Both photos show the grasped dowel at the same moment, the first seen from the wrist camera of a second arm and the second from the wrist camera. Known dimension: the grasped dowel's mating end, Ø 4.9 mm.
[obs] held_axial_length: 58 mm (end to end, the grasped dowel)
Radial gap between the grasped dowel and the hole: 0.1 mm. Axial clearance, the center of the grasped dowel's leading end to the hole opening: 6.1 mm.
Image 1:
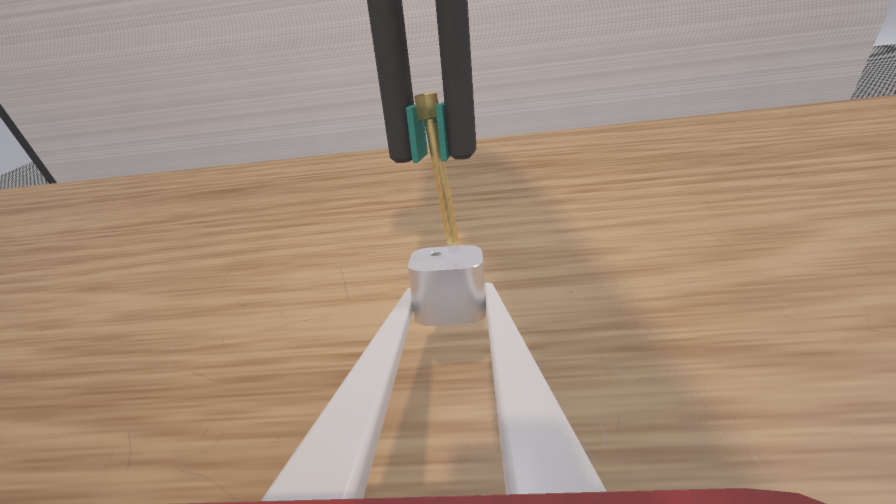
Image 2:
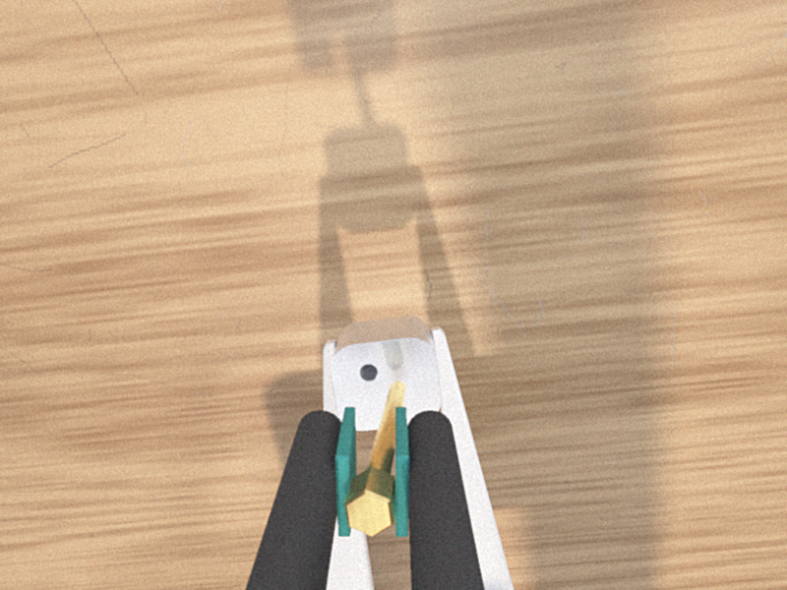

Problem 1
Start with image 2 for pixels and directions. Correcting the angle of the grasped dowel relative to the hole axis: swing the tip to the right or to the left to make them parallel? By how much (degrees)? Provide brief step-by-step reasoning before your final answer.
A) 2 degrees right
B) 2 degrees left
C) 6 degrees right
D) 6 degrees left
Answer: Tip at (397,388)
50 mm back along its center line: (374,488)
If it were straight, that would be at (399,487)
The difference has a component of 25.0 px to the left
At about 5.18 px/mm, that's 25.0 / 5.18 = 4.8 mm
Its rear end leans asin(4.8 / 50) = 6° that way, so its tip points to the right
So: D
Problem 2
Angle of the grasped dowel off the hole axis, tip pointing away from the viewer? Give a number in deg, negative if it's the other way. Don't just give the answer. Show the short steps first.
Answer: Tip at (397,388)
50 mm back along its center line: (374,488)
If it were straight, that would be at (399,487)
The difference has a component of 3.3 px away from the viewer
At about 4.67 px/mm, that's 3.3 / 4.67 = 0.7 mm
Its rear end leans asin(0.7 / 50) = 1° that way, so its tip points toward the viewer
So: -1
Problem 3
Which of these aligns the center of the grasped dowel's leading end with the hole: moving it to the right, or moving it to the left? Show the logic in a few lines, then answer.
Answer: Tip at (397,388), hole at (368,372)
Gap along the axis ≈ 6.1 mm
Pushed straight in, it lands at (397,380)
Its miss has a component of 29.4 px to the right
Scale that way ≈ 3.47 px/mm
Offset = 29.4 / 3.47 = 8.5 mm
So: Left
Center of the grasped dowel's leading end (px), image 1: (453,241)
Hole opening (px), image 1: (435,253)
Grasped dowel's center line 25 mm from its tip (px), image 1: (442,182)
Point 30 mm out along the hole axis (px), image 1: (429,184)
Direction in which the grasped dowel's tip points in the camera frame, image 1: [0.17, 0.93, 0.33]
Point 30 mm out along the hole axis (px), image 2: (363,417)
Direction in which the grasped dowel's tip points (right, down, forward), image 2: [0.10, -0.23, 0.97]
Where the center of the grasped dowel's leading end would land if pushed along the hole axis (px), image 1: (454,255)
